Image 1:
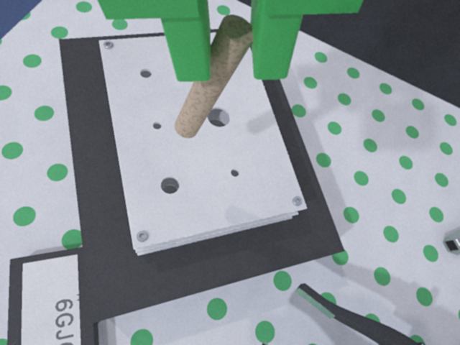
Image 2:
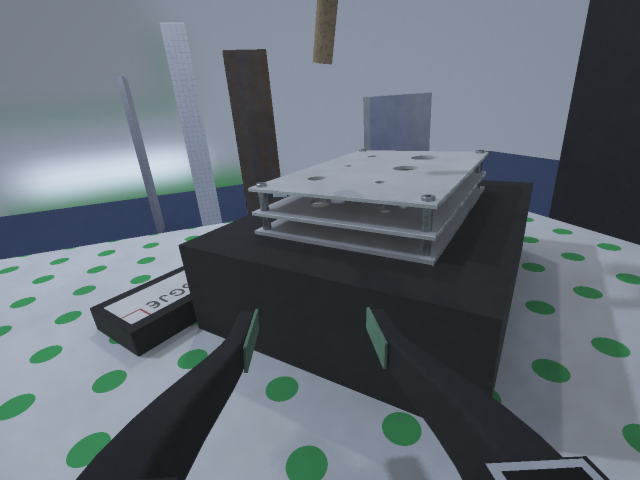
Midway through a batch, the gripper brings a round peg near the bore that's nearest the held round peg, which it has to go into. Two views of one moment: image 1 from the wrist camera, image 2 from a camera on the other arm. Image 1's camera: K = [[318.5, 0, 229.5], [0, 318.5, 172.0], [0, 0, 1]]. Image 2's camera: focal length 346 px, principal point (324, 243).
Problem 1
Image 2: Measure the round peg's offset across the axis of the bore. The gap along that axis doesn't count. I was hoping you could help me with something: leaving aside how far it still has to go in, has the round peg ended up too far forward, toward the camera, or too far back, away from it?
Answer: forward
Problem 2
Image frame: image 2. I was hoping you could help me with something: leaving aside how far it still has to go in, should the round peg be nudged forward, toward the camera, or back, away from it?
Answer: back
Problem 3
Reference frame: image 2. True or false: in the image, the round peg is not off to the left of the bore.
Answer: True
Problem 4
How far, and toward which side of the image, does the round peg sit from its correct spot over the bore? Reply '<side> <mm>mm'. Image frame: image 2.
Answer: right 7.6mm
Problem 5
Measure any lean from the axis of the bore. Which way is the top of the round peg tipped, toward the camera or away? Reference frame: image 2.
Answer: toward
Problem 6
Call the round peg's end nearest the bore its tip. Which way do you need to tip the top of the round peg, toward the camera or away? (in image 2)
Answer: away
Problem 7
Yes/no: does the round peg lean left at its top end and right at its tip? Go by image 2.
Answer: no
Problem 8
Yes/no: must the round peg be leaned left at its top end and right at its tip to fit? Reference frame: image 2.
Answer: yes
